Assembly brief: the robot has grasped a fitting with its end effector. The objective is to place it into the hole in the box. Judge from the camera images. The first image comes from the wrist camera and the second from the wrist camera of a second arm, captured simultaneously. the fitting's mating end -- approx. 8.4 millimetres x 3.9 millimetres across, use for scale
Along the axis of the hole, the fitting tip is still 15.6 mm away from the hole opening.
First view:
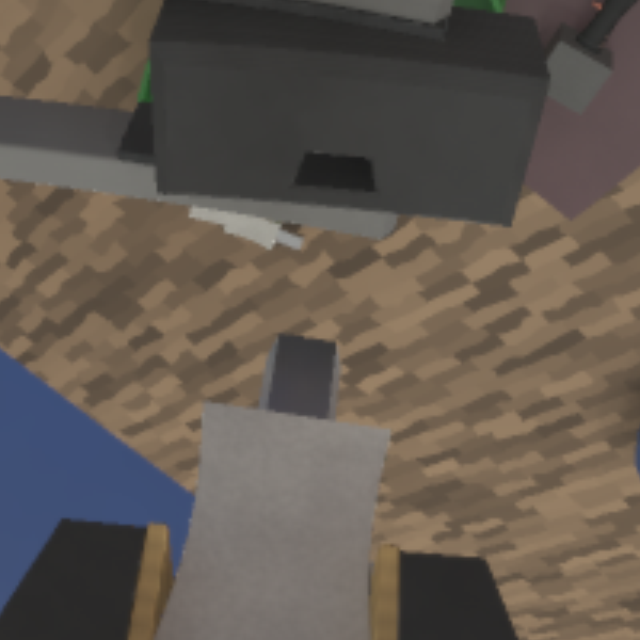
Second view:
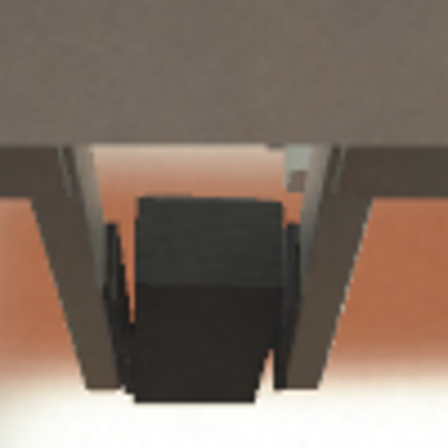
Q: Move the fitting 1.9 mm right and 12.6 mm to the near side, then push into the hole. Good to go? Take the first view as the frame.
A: Not yet. Swing the fitting's back end 2° right, pivoting on its tip. Twist it 3° counterclockwise, as seen from its back end. Then make that move, and guide it straight in.
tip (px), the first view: [306, 348]
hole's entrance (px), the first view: [335, 173]
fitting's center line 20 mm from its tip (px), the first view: [285, 498]
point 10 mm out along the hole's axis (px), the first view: [332, 231]
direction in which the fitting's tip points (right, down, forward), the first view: [0.13, -0.80, 0.58]
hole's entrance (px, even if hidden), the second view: [225, 263]
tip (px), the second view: [298, 181]
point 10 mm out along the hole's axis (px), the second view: [224, 212]
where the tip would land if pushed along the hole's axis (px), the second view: [303, 261]
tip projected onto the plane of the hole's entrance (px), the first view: [314, 253]
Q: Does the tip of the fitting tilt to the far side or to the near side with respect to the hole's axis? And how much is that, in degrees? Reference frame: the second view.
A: 2° to the far side
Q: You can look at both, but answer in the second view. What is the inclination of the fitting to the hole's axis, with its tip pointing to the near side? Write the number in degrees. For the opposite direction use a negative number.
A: -2
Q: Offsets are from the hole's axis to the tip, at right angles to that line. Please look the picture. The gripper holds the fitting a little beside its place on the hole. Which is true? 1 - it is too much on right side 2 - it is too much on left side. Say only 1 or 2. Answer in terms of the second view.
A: 1
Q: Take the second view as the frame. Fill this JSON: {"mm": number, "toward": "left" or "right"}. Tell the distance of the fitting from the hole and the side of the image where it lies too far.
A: {"mm": 12.7, "toward": "right"}
